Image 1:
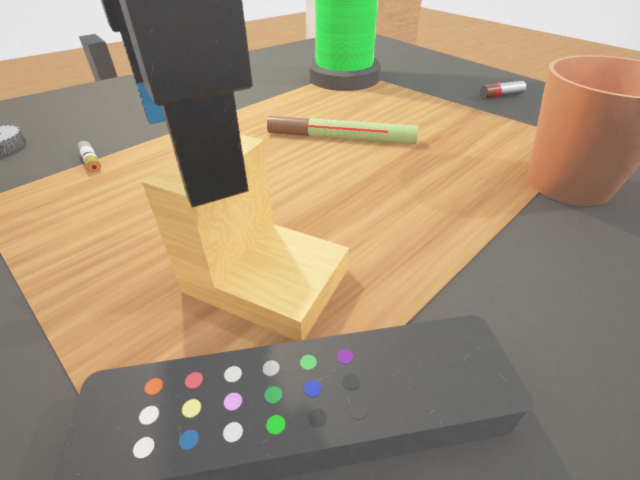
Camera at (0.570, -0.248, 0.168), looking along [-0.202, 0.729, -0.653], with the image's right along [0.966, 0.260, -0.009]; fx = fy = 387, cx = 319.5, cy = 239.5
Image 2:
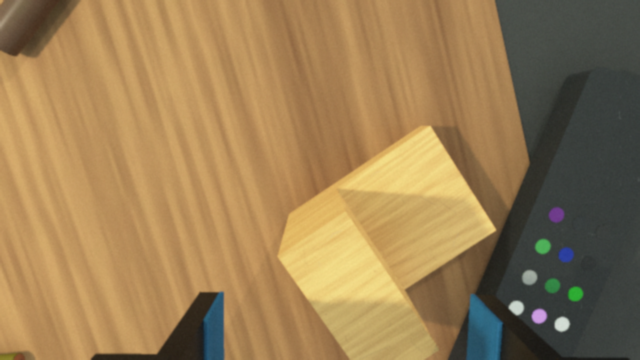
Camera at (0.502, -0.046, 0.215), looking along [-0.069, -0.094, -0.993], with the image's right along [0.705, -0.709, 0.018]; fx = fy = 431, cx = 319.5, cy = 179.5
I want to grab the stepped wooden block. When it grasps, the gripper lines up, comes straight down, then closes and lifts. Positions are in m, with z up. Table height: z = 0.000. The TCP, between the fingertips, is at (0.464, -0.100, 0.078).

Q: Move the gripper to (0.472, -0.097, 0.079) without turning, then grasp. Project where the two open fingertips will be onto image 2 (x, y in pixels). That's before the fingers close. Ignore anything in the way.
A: (235, 303) and (482, 306)

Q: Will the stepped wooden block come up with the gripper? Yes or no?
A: No

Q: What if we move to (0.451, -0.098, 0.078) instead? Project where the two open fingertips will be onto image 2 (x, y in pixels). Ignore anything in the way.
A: (191, 347) and (434, 349)
